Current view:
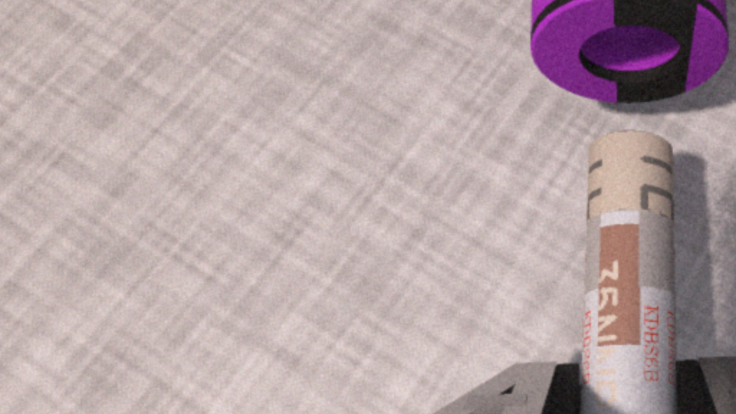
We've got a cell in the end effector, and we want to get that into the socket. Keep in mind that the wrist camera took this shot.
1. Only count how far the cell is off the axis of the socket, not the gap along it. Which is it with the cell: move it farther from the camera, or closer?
Move it closer to the camera, 8 mm.
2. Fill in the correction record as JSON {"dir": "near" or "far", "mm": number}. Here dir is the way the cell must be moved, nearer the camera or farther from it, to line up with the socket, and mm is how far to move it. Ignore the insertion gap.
{"dir": "near", "mm": 8}
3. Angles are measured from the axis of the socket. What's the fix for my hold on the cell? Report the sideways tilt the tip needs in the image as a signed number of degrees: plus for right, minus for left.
-2°
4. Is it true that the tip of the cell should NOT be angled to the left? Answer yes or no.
no
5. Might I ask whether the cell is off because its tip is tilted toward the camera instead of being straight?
No
